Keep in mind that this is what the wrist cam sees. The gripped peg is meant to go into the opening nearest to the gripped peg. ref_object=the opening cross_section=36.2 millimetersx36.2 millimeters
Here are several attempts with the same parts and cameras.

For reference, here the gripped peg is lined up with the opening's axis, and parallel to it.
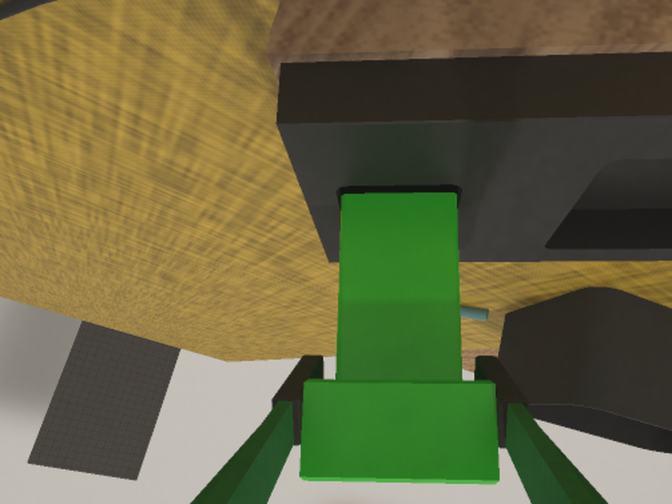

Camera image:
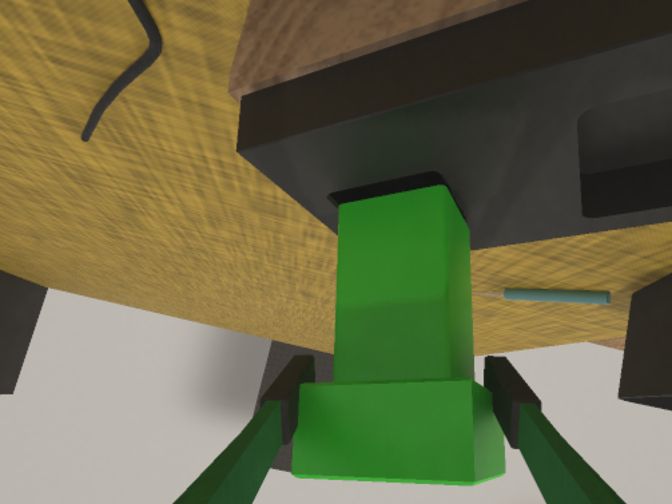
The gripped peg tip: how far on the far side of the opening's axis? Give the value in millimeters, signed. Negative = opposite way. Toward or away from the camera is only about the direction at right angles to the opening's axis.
-0.1
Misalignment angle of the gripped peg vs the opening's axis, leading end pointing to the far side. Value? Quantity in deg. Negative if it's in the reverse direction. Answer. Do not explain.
0
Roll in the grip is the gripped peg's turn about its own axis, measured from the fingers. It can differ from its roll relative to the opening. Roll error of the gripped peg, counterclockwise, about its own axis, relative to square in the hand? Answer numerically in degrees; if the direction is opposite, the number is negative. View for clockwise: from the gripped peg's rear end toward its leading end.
20
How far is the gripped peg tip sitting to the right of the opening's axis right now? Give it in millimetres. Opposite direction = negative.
2.2
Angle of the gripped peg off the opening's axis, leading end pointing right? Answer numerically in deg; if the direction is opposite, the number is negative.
0
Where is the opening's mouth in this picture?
[400, 210]
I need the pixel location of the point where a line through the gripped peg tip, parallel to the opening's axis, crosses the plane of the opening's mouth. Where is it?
[407, 209]

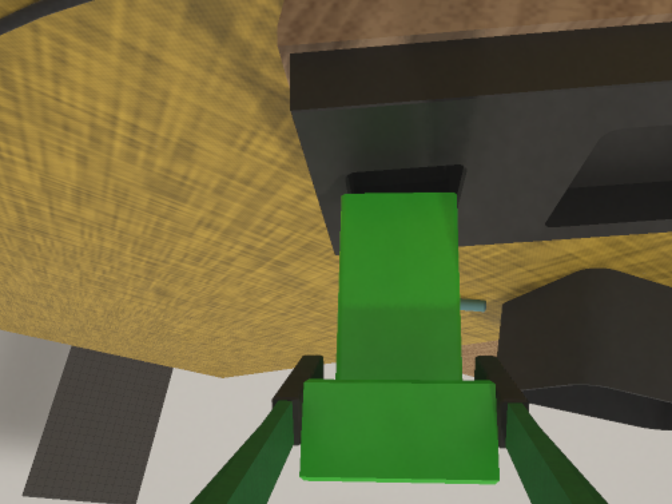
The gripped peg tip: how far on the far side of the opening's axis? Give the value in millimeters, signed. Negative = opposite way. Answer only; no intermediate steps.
-3.5
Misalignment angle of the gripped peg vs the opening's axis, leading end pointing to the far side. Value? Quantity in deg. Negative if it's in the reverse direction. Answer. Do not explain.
-1
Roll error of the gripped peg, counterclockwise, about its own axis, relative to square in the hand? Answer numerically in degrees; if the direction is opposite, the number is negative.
0
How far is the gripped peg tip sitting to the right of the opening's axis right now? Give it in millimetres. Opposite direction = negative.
-2.6
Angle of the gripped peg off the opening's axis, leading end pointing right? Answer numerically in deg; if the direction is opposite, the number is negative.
4
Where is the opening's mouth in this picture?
[405, 199]
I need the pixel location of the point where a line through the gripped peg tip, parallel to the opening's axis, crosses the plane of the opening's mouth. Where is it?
[396, 195]

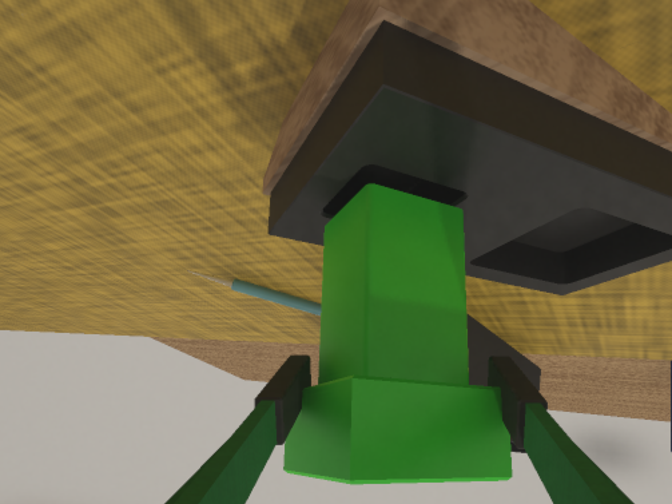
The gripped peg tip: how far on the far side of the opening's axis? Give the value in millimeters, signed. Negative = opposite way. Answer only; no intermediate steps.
0.0
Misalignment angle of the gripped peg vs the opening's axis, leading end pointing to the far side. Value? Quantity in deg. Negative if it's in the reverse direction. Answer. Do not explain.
0
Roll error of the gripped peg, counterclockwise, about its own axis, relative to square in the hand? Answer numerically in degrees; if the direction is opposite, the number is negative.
-31
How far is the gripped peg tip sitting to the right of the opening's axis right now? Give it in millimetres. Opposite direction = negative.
0.0
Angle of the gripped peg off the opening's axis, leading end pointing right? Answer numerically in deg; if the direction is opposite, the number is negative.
0
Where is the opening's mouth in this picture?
[391, 205]
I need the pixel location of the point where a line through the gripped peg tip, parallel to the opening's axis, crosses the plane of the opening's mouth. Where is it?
[391, 205]

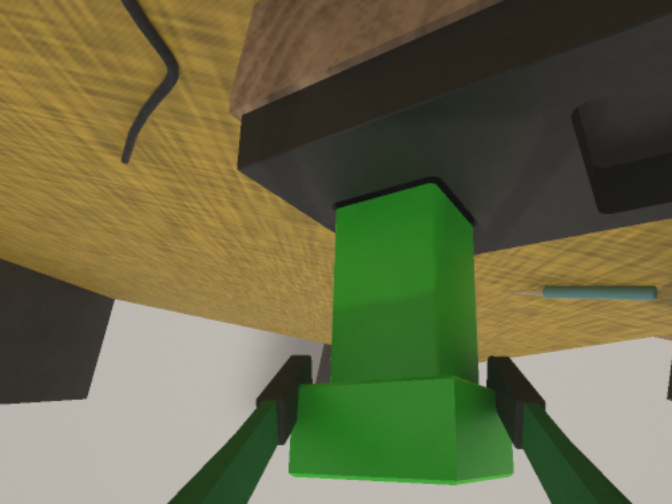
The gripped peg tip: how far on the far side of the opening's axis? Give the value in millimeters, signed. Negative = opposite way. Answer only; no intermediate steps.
0.0
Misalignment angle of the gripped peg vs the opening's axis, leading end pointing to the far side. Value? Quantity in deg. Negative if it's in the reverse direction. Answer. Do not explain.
0
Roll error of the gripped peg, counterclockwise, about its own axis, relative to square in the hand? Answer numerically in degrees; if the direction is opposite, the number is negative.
27
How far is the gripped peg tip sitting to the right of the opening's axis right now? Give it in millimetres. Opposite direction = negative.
-0.3
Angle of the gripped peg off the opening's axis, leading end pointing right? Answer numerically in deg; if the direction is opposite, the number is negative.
0
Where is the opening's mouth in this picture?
[407, 215]
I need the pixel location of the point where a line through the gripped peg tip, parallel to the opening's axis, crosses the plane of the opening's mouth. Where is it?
[406, 215]
